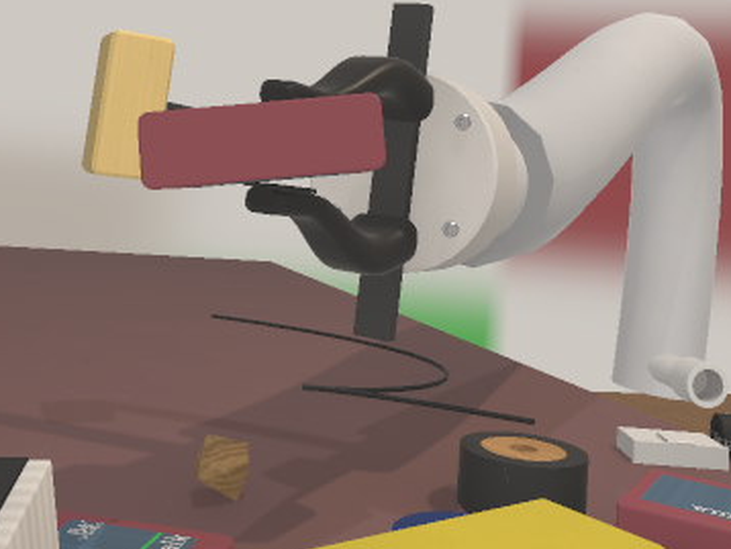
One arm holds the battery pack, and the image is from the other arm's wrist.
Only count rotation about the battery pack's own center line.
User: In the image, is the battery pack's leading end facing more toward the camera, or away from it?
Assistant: Toward
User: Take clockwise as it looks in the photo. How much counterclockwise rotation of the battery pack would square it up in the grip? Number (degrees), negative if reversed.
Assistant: -12.2
